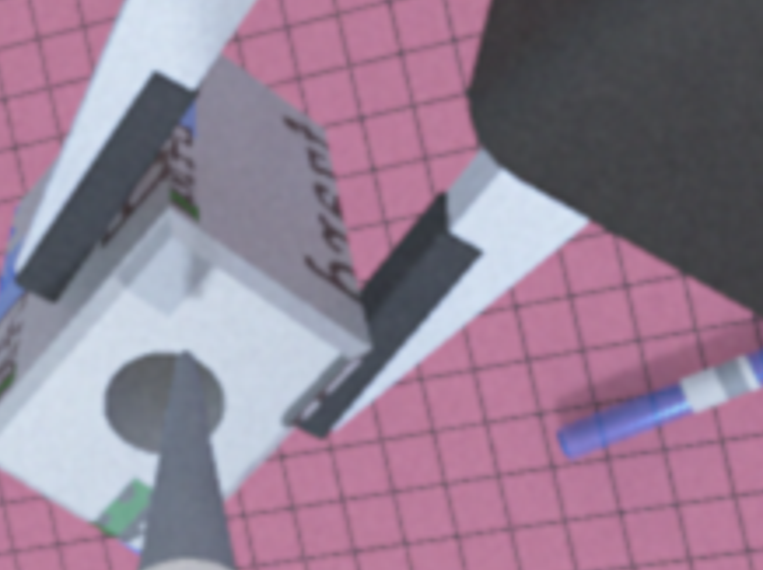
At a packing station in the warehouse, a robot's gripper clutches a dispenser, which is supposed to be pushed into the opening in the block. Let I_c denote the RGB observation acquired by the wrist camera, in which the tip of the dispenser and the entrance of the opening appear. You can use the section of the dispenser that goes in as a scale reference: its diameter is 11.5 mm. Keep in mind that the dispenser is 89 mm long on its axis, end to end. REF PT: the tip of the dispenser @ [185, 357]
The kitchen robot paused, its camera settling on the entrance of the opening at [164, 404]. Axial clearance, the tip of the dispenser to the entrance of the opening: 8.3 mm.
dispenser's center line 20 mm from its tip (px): [186, 449]
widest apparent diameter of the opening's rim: 123 px
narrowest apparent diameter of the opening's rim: 104 px
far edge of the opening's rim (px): [164, 455]
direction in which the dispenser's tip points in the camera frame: [-0.01, -0.41, 0.91]
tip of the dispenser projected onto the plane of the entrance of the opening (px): [185, 324]
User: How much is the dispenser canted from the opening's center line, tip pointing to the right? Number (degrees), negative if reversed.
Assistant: 0.0
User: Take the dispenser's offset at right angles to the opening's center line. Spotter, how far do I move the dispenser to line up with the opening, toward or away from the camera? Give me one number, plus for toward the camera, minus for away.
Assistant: -12.4 mm
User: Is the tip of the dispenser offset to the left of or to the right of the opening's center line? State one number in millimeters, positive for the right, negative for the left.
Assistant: 2.8
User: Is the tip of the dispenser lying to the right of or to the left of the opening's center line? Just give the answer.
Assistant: right
